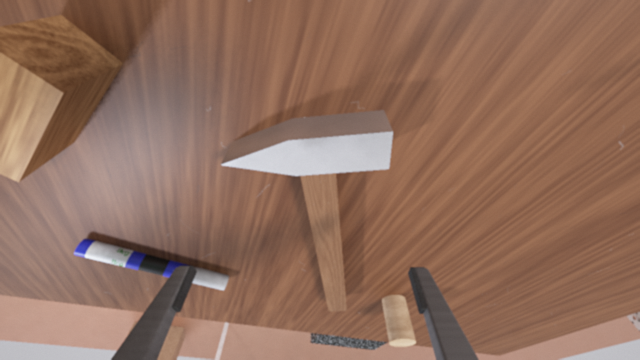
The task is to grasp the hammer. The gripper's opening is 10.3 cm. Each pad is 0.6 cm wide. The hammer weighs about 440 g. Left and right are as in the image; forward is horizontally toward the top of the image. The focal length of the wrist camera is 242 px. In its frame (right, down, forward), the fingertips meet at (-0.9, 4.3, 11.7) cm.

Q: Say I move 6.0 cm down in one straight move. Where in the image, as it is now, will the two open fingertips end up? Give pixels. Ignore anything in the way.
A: (230, 184) and (384, 184)

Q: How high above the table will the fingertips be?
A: 1.8 cm

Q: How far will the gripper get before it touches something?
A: All the way

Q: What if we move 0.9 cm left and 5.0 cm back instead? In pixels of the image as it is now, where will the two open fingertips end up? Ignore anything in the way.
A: (209, 308) and (375, 310)

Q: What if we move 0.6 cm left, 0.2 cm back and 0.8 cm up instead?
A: (178, 285) and (400, 286)

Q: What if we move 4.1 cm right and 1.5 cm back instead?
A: (283, 283) and (481, 284)

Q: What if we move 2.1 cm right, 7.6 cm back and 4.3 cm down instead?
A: (272, 266) and (397, 267)
